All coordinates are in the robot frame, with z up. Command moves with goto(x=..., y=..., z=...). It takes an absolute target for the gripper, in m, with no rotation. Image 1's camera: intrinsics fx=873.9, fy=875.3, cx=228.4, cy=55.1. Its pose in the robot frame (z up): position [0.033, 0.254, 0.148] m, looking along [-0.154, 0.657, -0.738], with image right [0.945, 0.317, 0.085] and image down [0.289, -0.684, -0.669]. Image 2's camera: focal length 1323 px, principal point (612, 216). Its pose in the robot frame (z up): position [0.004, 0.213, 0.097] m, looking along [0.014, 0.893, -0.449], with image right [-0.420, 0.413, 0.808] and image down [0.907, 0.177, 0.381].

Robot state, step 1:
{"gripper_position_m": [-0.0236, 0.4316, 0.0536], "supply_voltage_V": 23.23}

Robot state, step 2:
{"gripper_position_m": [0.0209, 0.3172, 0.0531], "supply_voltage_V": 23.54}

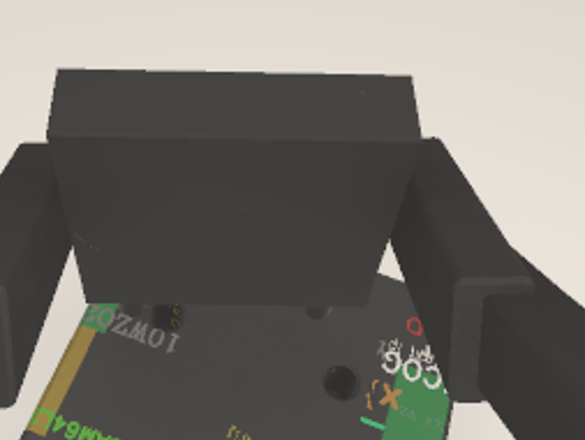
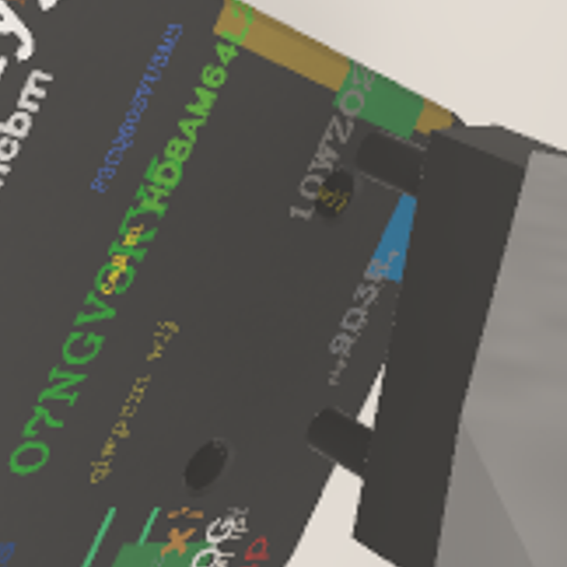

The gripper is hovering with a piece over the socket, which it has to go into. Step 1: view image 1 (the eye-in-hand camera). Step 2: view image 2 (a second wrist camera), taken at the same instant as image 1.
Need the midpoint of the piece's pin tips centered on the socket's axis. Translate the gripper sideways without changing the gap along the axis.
goto(x=0.0267, y=0.3139, z=0.0531)
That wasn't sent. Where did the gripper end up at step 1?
[-0.0236, 0.4316, 0.0536]
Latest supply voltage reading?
23.54 V
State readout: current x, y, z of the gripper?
[0.0209, 0.3172, 0.0531]
